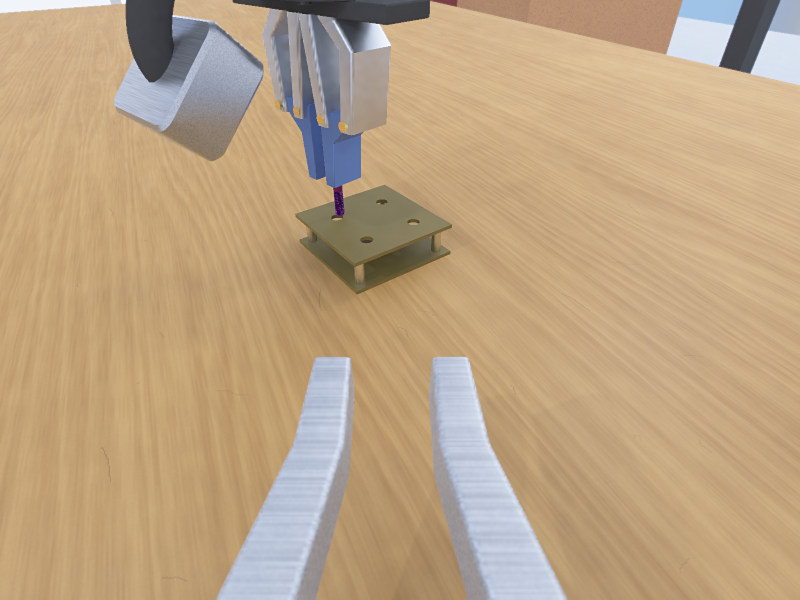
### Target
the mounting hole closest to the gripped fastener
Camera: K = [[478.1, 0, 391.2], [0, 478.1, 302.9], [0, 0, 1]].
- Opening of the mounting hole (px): [337, 217]
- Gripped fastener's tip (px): [340, 214]
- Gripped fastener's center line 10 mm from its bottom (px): [338, 196]
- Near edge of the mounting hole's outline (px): [337, 220]
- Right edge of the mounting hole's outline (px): [343, 216]
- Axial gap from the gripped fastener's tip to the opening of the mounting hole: 0.3 mm
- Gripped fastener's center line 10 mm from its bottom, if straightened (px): [338, 196]
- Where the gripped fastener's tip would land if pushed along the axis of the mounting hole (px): [340, 214]

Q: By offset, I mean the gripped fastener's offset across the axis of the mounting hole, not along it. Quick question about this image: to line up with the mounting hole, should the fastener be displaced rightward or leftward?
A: It should be displaced leftward.

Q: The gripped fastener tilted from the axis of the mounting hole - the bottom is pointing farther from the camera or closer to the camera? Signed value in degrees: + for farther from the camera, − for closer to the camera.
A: -3

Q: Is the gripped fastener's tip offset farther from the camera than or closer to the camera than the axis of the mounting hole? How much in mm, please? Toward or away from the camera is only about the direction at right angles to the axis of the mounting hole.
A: 2.9 mm farther
